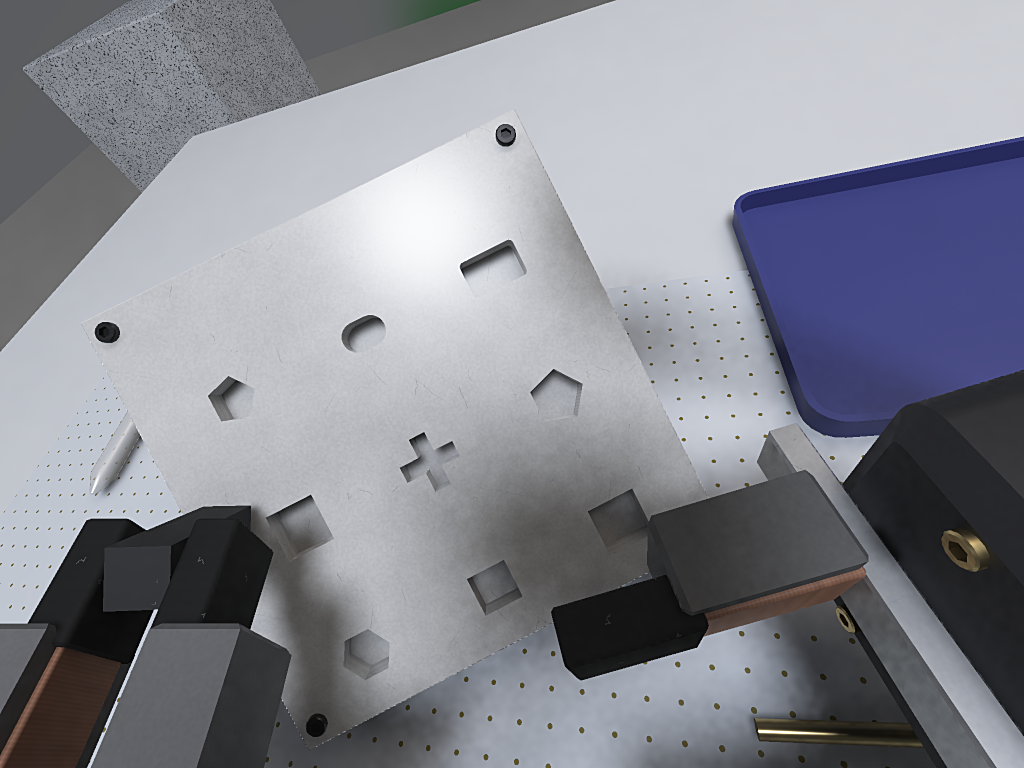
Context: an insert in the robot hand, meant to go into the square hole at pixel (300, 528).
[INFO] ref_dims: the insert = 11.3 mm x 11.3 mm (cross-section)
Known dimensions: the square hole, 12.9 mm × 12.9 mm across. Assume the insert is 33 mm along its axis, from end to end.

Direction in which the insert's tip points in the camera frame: [-0.08, 0.04, 1.00]
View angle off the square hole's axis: 27°
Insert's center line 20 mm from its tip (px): [178, 555]
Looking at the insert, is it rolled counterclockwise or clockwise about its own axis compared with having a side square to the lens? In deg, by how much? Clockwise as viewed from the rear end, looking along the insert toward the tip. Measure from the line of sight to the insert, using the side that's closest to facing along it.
29° clockwise
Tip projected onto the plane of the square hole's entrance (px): [234, 524]
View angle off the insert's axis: 28°
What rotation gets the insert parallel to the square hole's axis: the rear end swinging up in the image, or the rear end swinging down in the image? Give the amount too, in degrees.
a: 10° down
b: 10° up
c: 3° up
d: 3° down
d
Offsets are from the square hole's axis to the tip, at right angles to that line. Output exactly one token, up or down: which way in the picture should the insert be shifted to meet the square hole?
down
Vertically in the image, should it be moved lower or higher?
Lower
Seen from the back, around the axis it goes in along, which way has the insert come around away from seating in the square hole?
Clockwise
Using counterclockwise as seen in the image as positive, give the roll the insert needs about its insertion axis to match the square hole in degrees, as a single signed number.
27
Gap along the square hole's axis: 3 mm
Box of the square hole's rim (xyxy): [265, 494, 334, 562]
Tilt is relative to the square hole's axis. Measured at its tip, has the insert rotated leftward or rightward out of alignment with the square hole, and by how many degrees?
Leftward, 3°
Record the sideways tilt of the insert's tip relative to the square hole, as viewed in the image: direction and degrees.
Left, 3°
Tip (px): [226, 528]
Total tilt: 4°
